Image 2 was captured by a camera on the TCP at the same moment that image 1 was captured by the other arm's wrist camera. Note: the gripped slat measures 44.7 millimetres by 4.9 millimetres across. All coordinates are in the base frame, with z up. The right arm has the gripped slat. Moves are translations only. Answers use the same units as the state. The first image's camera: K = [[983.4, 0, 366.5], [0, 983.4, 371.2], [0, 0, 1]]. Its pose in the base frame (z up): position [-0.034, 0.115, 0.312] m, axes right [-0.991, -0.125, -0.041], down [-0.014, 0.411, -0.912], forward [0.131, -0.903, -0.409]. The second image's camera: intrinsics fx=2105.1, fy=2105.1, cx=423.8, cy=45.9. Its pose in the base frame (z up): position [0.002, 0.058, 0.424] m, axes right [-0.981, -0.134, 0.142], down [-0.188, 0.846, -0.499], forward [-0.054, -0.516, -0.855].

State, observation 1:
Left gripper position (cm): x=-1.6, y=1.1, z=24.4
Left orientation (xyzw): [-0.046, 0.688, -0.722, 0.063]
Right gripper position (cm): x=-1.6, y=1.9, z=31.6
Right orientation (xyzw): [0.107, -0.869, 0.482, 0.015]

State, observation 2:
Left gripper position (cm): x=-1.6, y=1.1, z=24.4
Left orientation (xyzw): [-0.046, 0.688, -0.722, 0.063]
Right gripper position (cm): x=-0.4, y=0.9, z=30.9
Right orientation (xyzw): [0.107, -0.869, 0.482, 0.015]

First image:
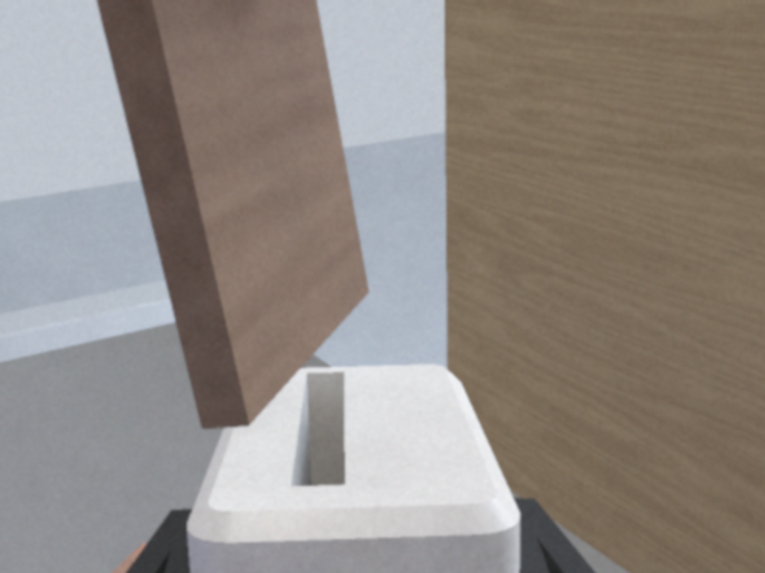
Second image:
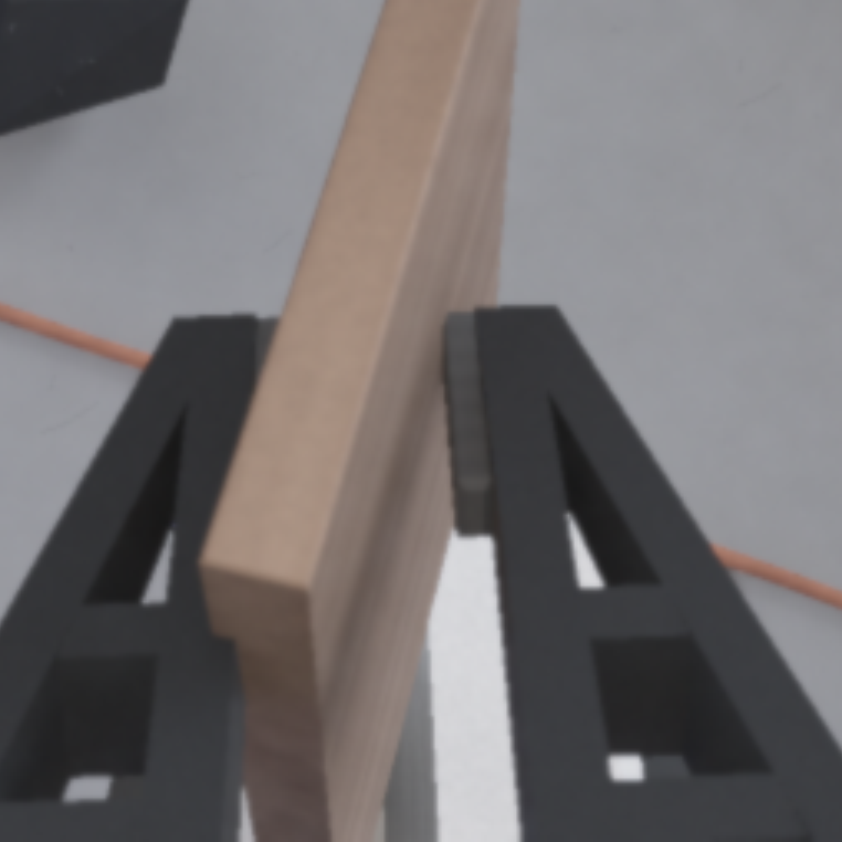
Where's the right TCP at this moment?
x=-0.4, y=0.9, z=30.9
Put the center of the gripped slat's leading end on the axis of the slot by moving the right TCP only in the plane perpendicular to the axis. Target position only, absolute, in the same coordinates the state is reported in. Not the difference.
x=-0.5, y=0.3, z=30.8
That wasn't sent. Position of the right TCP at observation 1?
x=-1.6, y=1.9, z=31.6
